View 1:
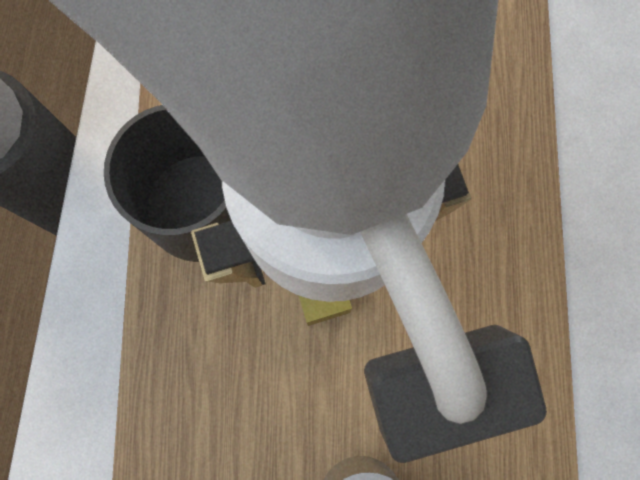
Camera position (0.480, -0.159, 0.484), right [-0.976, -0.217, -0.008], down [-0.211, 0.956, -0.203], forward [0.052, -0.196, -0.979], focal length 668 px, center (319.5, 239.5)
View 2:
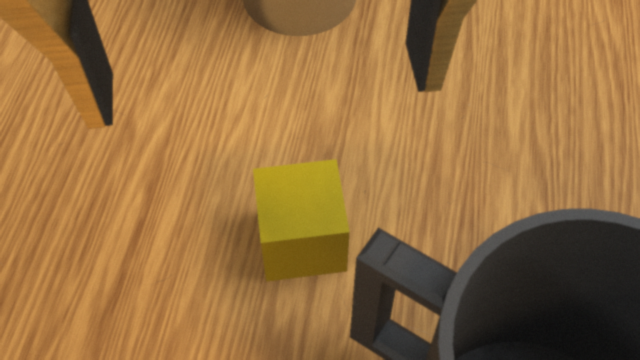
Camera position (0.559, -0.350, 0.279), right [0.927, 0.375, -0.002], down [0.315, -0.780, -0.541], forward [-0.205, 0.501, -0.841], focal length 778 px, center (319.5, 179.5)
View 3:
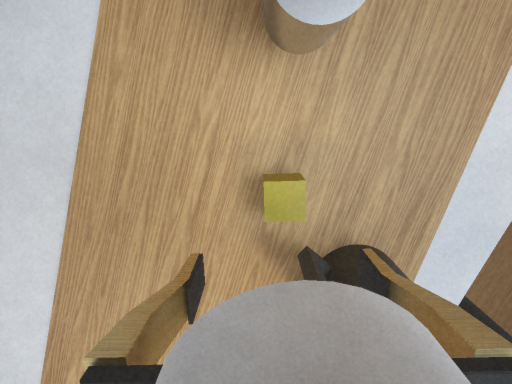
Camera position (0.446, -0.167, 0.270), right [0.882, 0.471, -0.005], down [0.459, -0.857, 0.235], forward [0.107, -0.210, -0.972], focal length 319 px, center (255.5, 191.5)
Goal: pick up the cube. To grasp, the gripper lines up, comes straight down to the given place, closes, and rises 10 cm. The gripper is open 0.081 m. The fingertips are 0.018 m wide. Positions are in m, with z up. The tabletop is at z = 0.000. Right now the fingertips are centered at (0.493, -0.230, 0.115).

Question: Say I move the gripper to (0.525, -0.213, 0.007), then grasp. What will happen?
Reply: A finger hits the cube on the way in.

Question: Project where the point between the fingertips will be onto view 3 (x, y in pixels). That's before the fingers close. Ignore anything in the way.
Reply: (313, 208)

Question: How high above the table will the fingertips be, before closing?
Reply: 0.007 m

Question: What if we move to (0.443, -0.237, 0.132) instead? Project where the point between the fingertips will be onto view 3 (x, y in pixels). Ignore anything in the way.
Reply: (181, 248)

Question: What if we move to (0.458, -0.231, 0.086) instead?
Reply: (225, 221)
